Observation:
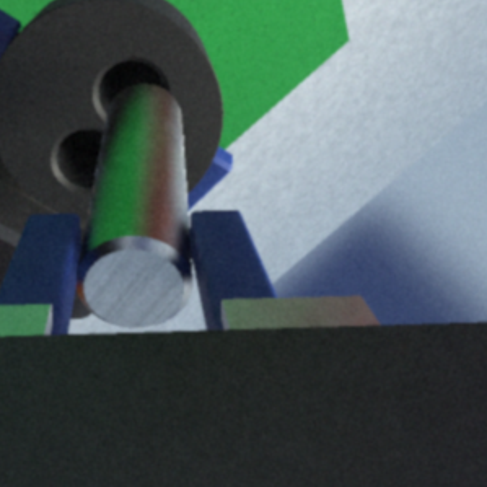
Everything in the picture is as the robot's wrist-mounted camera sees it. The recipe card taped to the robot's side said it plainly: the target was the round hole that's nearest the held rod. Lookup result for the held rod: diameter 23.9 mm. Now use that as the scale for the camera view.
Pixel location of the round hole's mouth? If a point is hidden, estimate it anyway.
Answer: (131, 95)
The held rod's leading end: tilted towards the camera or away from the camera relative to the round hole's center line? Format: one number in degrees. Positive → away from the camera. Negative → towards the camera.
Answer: -5.1
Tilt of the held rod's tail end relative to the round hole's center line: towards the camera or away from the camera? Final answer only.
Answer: away
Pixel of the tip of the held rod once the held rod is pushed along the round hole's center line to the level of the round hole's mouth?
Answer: (144, 96)
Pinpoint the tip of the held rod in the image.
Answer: (144, 116)
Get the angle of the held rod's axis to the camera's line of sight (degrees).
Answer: 23.7°
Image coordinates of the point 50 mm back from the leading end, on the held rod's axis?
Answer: (139, 197)
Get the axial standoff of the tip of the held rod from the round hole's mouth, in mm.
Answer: 22.9 mm
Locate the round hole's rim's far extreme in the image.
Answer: (130, 127)
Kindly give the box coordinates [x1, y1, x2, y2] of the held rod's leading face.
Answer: [113, 87, 175, 144]
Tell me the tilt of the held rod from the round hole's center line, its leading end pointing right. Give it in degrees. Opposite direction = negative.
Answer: 1.2
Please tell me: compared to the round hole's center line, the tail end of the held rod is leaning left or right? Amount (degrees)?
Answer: left, 1.2°
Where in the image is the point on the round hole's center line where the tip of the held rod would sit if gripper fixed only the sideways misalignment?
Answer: (130, 115)
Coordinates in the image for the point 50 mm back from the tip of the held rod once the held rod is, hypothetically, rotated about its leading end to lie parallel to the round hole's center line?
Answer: (144, 181)
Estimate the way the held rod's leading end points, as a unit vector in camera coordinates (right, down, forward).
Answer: [0.01, -0.51, 0.86]
